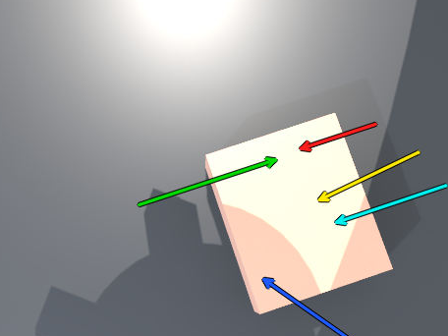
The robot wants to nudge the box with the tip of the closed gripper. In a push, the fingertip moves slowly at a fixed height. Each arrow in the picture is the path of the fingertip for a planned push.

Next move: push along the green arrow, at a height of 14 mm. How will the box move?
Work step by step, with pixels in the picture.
The push goes from (139, 204) to (275, 160).
In the picture, it goes mostly right.
The center of mass is at (293, 215).
The push's line passes above the center of mass.
Pushing right, above the center of mass, turns it clockwise.
Answer: It slides, and turns clockwise by about 35° (seen from above).
